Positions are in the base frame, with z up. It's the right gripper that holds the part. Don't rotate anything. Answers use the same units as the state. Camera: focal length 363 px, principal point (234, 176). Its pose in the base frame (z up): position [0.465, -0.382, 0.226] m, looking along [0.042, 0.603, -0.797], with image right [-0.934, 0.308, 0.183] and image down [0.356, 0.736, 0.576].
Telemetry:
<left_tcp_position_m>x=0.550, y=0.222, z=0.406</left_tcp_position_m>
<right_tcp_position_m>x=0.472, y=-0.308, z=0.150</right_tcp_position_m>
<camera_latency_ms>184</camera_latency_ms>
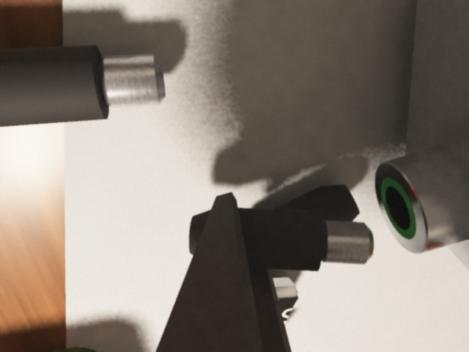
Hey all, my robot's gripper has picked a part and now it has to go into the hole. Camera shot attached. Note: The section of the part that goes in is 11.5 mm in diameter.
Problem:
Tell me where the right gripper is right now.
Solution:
x=0.472, y=-0.308, z=0.150
